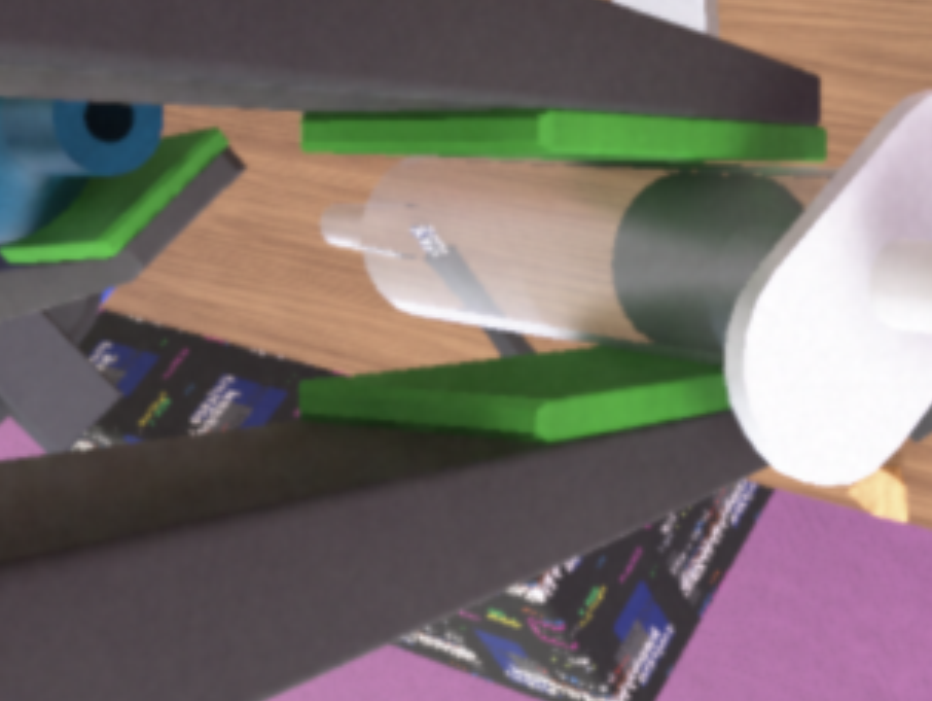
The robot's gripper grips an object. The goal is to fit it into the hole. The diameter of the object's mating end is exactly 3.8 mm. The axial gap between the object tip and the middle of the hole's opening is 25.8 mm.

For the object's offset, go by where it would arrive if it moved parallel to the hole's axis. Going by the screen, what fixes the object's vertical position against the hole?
Bring it higher
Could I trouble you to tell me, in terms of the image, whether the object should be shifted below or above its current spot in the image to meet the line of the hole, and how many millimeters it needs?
Above, 8.4 mm
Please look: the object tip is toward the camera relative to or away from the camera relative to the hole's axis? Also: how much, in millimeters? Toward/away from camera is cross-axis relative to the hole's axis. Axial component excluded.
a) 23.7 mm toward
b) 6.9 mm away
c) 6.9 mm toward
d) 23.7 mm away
b
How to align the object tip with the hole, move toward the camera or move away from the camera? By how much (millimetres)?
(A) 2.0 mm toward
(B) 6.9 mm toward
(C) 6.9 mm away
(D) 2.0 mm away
B
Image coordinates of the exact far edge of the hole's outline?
x=134, y=117
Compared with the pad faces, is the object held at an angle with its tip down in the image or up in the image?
up
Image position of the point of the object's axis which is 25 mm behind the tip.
x=525, y=243
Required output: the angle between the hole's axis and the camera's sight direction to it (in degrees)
23°
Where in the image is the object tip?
x=338, y=223
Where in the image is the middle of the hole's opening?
x=109, y=116
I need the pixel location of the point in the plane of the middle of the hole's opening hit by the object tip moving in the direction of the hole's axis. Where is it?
x=188, y=217
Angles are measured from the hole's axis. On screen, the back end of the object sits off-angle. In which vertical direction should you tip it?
Up
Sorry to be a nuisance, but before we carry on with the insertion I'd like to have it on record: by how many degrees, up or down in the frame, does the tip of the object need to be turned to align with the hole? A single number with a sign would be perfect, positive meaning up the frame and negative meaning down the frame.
-2°
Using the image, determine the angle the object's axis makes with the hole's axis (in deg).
2°
